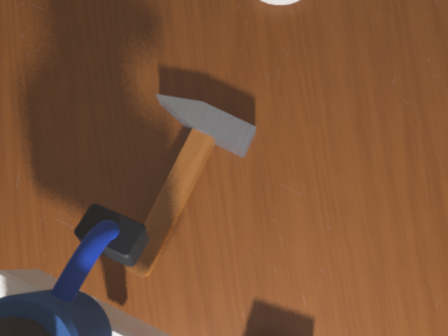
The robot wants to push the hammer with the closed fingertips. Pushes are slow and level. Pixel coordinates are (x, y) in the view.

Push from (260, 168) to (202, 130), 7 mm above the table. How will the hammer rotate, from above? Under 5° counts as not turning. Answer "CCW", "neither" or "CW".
neither
